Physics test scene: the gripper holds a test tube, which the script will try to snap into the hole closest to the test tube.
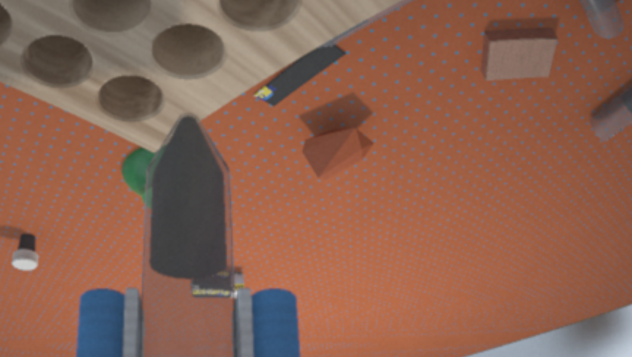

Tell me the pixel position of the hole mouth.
(188, 52)
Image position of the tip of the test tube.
(188, 118)
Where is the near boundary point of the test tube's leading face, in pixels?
(188, 112)
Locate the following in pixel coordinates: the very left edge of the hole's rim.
(151, 53)
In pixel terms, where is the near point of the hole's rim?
(188, 25)
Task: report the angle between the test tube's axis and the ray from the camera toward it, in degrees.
49
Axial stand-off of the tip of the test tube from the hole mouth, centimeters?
2.42 cm
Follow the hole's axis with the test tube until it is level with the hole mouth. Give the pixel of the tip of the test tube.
(188, 52)
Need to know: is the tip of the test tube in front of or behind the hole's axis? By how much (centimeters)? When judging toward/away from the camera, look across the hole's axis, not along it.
0.01 cm in front
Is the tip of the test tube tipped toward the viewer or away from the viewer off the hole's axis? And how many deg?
0°
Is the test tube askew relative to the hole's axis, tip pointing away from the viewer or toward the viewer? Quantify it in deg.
0°
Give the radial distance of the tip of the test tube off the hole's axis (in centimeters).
0.01
